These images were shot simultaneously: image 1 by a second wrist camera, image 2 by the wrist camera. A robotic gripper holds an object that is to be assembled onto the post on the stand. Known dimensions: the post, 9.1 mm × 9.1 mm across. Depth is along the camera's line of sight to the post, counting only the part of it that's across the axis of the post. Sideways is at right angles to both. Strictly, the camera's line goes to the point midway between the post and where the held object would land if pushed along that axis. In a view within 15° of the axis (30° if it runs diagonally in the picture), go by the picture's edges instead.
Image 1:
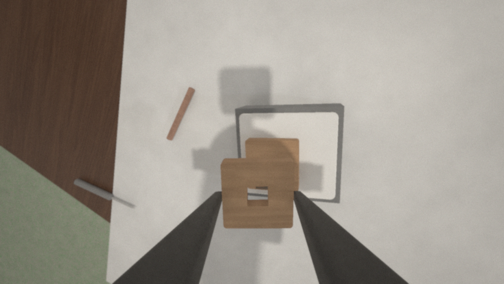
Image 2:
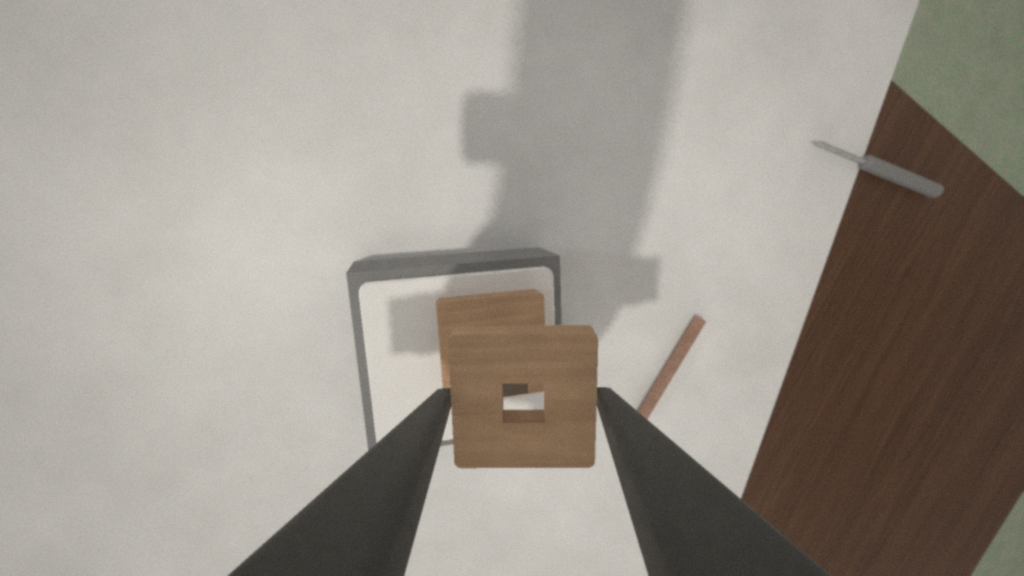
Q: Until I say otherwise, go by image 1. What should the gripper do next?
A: Swing the object's rear end 12° left and 8° away from the camera, pivoting on its leading end. Then slide it straight on.
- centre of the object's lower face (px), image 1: (257, 190)
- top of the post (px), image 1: (261, 183)
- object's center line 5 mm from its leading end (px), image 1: (257, 193)
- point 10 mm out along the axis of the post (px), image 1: (258, 189)
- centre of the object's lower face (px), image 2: (523, 390)
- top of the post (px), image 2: (514, 382)
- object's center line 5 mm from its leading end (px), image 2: (523, 397)
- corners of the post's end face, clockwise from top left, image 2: (501, 371), (527, 368), (528, 393), (502, 396)
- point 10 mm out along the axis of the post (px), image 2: (522, 394)
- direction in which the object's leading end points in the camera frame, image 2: [0.02, -0.22, 0.97]
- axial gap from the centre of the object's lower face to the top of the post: 9.4 mm
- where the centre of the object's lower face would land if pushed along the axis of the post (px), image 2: (516, 379)
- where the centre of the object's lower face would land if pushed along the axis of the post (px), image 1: (261, 184)
